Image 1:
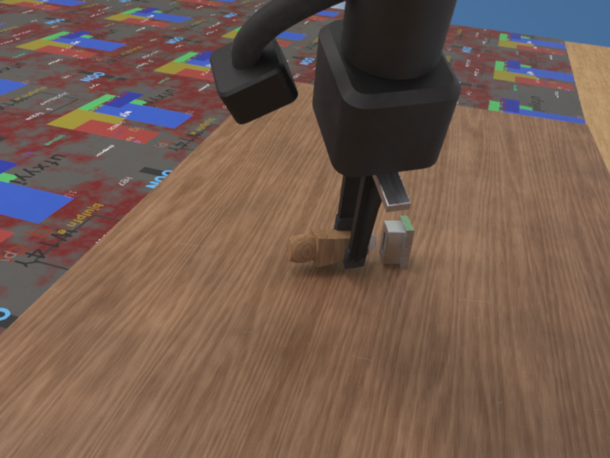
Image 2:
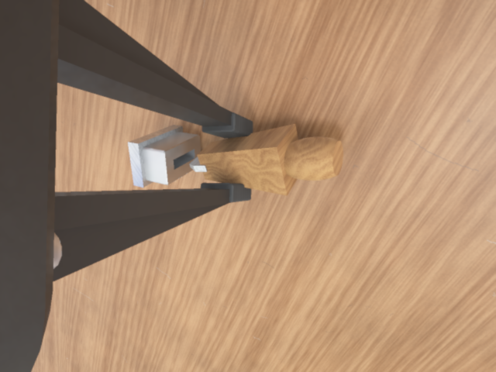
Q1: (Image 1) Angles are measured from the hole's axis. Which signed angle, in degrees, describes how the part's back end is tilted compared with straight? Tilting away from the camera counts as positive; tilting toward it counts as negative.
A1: -9°
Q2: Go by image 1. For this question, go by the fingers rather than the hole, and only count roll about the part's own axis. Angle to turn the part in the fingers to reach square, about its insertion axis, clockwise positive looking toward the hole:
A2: +31°
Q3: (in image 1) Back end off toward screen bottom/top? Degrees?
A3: Toward screen bottom, 5°
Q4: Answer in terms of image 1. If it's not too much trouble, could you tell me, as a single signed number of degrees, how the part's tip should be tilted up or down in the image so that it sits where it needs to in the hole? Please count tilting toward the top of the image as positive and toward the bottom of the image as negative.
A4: -5°
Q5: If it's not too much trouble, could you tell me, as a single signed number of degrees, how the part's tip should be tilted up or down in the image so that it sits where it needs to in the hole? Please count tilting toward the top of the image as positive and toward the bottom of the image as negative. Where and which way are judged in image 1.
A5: -5°
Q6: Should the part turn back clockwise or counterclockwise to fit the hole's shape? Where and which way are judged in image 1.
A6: clockwise
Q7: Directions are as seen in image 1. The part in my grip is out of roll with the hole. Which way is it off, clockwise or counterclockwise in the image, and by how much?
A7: Counterclockwise, by 10°.
